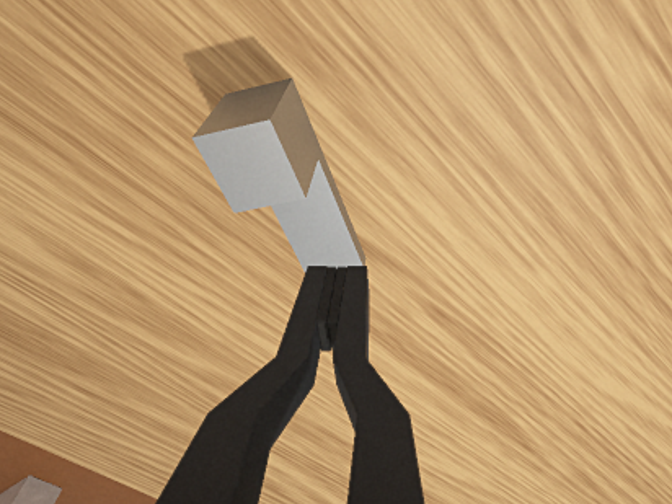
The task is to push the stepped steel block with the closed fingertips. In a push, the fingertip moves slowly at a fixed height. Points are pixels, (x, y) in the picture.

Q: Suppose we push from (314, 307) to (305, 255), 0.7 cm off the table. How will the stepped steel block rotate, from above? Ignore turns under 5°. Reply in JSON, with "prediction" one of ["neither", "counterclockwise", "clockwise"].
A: {"prediction": "neither"}
